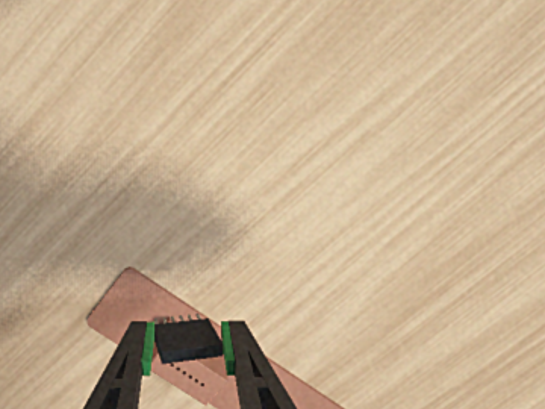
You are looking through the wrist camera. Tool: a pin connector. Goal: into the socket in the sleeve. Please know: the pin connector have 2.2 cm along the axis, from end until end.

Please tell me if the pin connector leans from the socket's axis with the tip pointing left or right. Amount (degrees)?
Left, 13.0°
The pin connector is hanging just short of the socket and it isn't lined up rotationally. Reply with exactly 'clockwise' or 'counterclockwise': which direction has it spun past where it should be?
counterclockwise
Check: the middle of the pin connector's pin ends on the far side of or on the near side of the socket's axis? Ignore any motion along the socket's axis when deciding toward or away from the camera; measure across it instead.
Near side
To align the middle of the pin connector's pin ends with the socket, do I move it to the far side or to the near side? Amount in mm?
Far side, 29.1 mm
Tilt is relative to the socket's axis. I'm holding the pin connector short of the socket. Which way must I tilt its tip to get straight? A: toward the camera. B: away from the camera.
A
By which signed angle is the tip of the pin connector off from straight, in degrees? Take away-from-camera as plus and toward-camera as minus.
+5.5°
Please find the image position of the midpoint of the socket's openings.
(187, 375)
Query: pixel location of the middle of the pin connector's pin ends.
(176, 317)
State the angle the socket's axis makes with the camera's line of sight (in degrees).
36.9°
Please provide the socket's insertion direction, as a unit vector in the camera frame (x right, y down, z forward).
[0.04, -0.27, 0.96]
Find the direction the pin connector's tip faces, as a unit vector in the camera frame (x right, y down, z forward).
[-0.19, -0.18, 0.97]
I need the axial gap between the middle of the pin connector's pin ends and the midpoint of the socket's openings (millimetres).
12.3 mm
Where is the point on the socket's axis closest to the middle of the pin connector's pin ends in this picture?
(186, 400)
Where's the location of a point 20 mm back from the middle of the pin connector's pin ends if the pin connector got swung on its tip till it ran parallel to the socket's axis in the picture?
(173, 358)
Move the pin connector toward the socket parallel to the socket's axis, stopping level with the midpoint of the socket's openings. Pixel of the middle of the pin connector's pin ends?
(177, 296)
